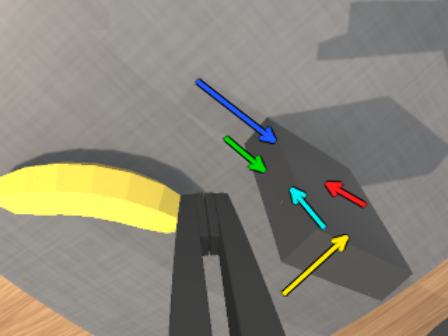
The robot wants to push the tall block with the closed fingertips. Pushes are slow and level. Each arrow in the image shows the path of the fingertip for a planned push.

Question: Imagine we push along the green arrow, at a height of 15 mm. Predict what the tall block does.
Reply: It slides, and turns counterclockwise by about 15° (seen from above).
